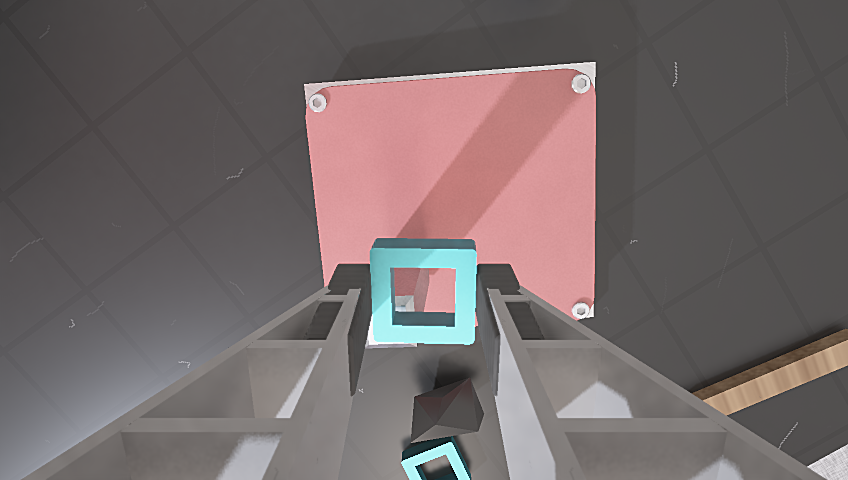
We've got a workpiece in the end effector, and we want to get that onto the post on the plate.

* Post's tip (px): (387, 325)
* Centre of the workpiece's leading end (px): (424, 284)
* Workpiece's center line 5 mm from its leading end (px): (423, 293)
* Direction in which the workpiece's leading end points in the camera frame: [0.06, -0.33, 0.94]
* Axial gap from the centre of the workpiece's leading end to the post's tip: 4.7 mm
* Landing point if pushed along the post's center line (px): (426, 278)
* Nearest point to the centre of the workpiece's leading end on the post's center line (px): (384, 332)
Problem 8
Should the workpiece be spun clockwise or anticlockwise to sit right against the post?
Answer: anticlockwise
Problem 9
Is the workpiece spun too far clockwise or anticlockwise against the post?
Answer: clockwise
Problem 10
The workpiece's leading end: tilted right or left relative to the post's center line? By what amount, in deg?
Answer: Left, 2 degrees
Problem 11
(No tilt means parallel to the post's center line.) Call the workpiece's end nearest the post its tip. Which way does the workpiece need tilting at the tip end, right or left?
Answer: Right
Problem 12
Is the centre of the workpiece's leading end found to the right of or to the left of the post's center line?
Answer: Right
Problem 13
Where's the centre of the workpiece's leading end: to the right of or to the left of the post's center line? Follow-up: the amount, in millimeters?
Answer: Right, 6.2 mm
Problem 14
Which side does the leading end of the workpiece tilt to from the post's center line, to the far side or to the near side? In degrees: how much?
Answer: Near side, 6 degrees
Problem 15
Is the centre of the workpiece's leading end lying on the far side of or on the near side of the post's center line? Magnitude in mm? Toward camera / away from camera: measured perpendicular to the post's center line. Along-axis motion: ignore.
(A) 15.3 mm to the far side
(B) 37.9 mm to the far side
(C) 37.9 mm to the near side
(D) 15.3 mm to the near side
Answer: D
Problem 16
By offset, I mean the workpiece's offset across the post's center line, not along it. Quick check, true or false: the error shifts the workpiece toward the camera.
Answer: True
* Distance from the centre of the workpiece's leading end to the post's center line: 16.5 mm
